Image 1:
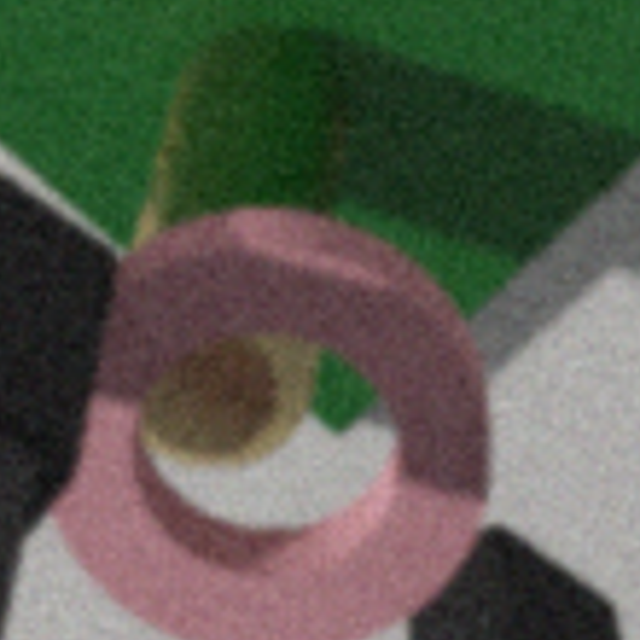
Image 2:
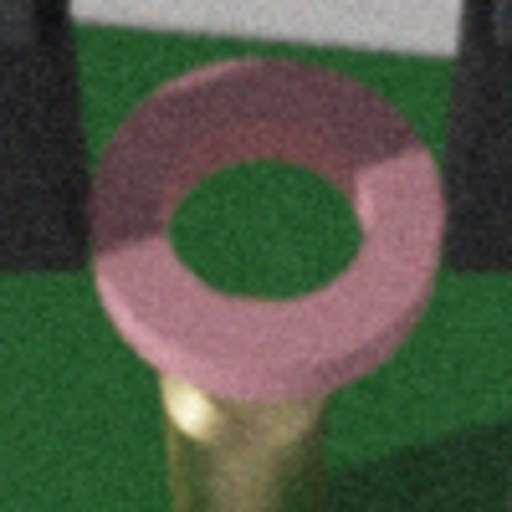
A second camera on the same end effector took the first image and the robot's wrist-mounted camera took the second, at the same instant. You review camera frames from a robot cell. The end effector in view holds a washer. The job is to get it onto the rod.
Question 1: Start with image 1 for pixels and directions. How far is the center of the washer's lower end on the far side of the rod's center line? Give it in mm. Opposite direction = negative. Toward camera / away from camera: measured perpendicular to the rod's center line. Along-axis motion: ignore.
-4

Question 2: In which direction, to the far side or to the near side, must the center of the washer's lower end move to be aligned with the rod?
far side

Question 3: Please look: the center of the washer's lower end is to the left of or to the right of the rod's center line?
right

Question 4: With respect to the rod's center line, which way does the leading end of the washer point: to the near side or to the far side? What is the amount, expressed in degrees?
2 deg to the far side
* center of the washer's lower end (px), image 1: (268, 411)
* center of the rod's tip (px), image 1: (205, 392)
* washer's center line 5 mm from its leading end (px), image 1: (264, 454)
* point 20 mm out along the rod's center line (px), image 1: (167, 580)
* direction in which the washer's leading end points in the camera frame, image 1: [0.07, -0.25, 0.96]
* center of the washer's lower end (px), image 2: (265, 247)
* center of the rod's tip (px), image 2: (245, 363)
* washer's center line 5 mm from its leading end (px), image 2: (266, 212)
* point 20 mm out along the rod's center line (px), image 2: (243, 240)
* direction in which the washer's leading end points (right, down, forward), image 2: [-0.01, 0.32, 0.95]
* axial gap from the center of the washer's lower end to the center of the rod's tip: 8 mm
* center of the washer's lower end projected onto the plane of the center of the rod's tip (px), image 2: (265, 296)
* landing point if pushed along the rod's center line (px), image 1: (279, 342)

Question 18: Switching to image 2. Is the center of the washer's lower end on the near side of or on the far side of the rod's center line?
far side

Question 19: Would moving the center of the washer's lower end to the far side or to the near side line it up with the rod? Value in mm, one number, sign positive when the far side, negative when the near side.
-5

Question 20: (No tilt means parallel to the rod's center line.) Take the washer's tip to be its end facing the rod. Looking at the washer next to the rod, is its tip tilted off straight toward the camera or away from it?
Its tip is tilted off toward the camera.
